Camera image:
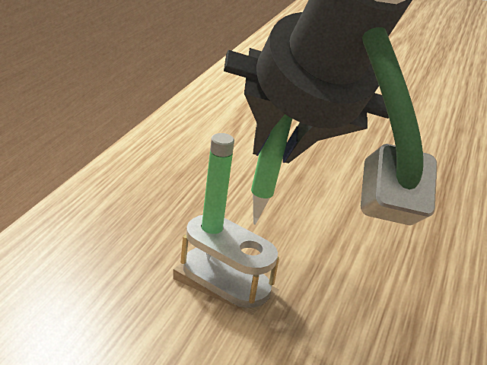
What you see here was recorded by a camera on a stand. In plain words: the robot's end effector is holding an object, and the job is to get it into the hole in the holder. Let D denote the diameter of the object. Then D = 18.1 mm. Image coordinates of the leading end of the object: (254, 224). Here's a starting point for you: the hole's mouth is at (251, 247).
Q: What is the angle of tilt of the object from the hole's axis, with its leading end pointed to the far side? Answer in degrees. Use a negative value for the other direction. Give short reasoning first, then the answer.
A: If it were straight, the object would be seen about 54° from end-on
It's seen about 55° from end-on
Its tail end leans 55 - 54 = 1° to the far side, so its leading end points to the near side
Answer: -1
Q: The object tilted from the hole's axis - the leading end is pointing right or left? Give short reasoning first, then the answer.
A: Leading end at (254, 224)
50 mm back along its center line: (267, 172)
If it were straight, that would be at (263, 171)
The difference has a component of 4.0 px right
At about 1.31 px/mm, that's 4.0 / 1.31 = 3.1 mm
Its tail end leans asin(3.1 / 50) = 4° that way, so its leading end points left
Answer: left
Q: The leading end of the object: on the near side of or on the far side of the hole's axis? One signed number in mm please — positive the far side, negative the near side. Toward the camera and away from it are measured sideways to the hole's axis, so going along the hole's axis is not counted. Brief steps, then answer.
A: Leading end at (254, 224), hole at (251, 247)
Gap along the axis ≈ 21.1 mm
Pushed straight in, it lands at (251, 244)
Its miss has a component of 3.3 px to the far side
Scale that way ≈ 0.75 px/mm
Offset = 3.3 / 0.75 = 4.4 mm
Answer: 4.4
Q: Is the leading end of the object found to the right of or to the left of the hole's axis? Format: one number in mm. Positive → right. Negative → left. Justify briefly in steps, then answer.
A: Leading end at (254, 224), hole at (251, 247)
Gap along the axis ≈ 21.1 mm
Pushed straight in, it lands at (251, 244)
Its miss has a component of 0.7 px left
Scale that way ≈ 1.23 px/mm
Offset = 0.7 / 1.23 = 0.6 mm
Answer: -0.6
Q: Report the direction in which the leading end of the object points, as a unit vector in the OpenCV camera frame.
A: [-0.18, 0.83, 0.53]
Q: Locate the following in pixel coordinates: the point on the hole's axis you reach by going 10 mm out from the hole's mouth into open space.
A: (252, 238)
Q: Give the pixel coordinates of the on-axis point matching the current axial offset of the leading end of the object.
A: (254, 227)
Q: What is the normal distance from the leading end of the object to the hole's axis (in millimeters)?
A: 4.4
